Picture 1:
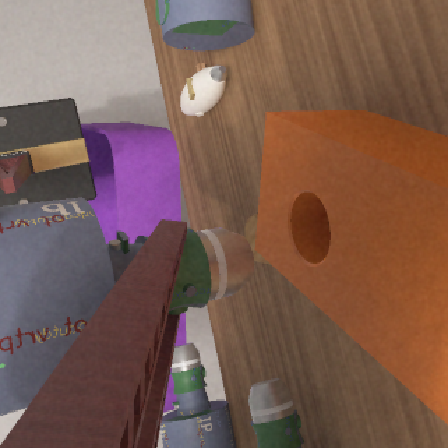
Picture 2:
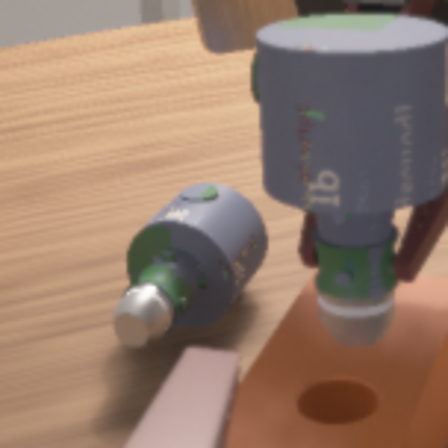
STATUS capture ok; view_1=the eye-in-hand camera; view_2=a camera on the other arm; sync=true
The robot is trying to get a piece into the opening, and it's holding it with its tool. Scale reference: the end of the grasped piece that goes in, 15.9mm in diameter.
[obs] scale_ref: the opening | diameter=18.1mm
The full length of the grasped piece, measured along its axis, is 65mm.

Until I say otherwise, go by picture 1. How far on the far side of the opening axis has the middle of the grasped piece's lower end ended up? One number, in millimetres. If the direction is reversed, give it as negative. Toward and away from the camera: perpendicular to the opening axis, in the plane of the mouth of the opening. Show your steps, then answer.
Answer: Picture 1: tip at [242, 257], opening at [307, 228]
Picture 2: tip at [357, 334], opening at [337, 399]
Let g be the gap along the axis, d the offset away from picture 1's camera, and s the offset downward in picture 1
s ≈ 4.5 mm
In picture 1 it looks 16.3 mm out along the axis: 0.84 g + 0.54 d - 0.01 s = 16.3
In picture 2 it looks 13.5 mm out along the axis: 0.83 g - 0.54 d + 0.1 s = 13.5
Solving: g = 17.6 mm, d = 2.9 mm
=> 2.9
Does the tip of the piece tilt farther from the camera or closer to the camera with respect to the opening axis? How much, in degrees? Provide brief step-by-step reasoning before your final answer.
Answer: If it were straight, the piece would be seen about 65° from end-on
It's seen about 62° from end-on
Its tail end leans 65 - 62 = 3° closer to the camera, so its tip points farther from the camera
=> 3 degrees farther
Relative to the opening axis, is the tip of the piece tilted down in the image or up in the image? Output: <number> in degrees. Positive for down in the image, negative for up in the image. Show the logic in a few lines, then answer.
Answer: Tip at [242, 257]
30 mm back along its center line: [114, 284]
If it were straight, that would be at [112, 280]
The difference has a component of 3.9 px down in the image
At about 4.87 px/mm, that's 3.9 / 4.87 = 0.8 mm
Its tail end leans asin(0.8 / 30) = 2° that way, so its tip points up in the image
=> -2
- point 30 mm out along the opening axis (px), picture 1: [194, 245]
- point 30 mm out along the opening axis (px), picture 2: [331, 279]
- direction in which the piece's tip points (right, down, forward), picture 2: [-0.01, 0.91, 0.42]
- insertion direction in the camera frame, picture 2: [0.00, 0.89, 0.46]
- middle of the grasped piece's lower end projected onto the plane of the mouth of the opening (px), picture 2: [360, 403]
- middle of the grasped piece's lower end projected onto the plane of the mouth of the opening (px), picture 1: [304, 247]
